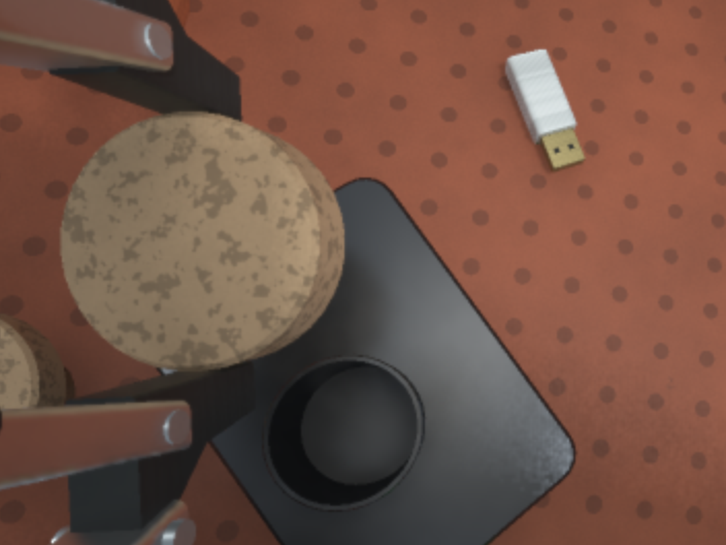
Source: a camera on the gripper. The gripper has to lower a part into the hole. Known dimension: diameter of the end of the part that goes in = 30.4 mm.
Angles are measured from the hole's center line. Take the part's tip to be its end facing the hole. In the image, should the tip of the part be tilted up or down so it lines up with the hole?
down
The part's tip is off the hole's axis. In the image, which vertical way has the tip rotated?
Up
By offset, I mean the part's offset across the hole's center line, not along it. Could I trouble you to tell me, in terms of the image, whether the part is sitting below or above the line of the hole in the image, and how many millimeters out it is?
Above, 39.1 mm
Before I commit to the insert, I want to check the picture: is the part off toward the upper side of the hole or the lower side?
It's off toward the upper side in the picture.
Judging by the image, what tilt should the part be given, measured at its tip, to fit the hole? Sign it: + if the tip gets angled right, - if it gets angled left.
-13°
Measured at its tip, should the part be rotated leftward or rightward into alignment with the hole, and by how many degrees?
Leftward, 13°
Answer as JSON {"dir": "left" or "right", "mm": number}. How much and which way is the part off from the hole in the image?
{"dir": "left", "mm": 13.8}
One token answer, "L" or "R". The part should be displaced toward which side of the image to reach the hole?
R
